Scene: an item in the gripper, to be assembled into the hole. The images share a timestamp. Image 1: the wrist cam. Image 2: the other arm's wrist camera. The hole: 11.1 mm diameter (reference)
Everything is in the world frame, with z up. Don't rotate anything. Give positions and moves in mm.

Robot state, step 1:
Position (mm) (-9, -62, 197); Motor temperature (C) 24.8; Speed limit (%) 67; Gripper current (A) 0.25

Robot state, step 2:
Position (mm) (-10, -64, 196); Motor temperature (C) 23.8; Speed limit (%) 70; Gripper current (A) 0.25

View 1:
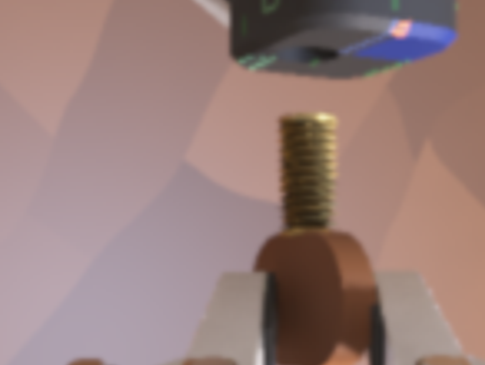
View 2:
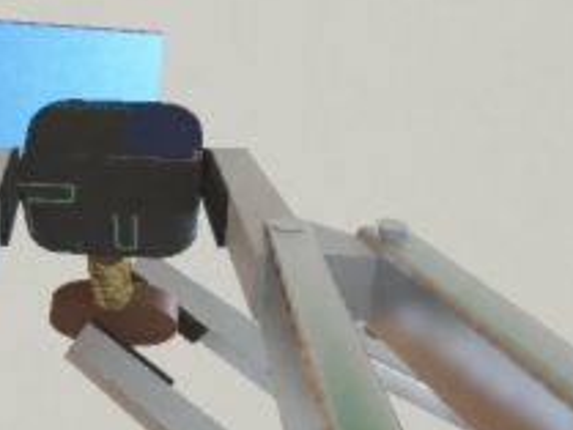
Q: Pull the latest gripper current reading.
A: 0.25 A

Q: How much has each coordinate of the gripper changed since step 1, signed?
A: (-1, -2, -1)
